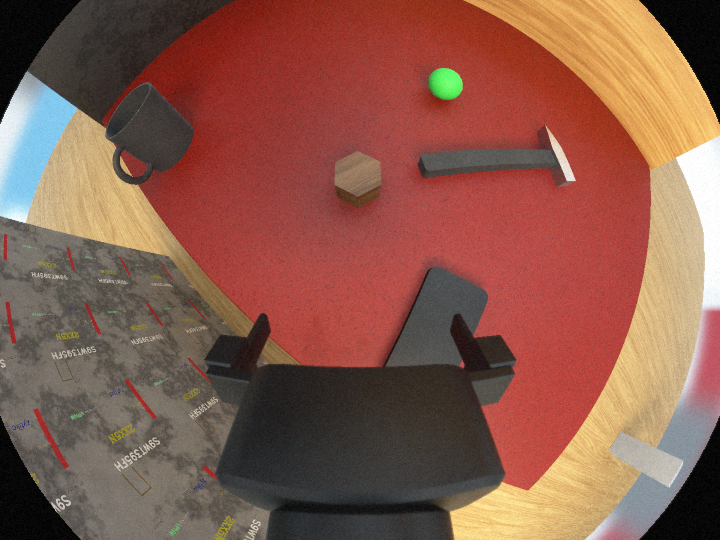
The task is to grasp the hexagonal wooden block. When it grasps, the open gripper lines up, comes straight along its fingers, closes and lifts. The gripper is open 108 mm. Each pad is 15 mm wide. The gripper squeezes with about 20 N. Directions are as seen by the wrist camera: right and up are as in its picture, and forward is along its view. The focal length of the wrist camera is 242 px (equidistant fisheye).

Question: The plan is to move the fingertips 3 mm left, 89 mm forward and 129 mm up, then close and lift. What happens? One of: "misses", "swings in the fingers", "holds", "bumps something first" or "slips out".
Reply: holds
